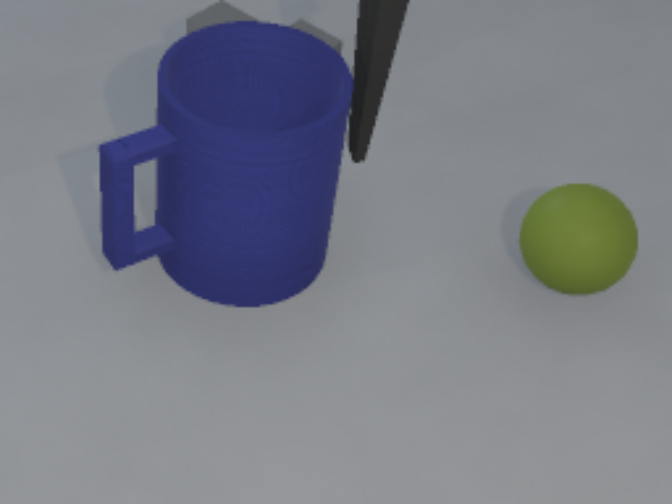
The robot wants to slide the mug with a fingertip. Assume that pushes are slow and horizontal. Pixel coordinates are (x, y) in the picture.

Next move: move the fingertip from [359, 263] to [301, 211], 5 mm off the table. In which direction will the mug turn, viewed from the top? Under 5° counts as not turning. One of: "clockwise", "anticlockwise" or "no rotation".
anticlockwise
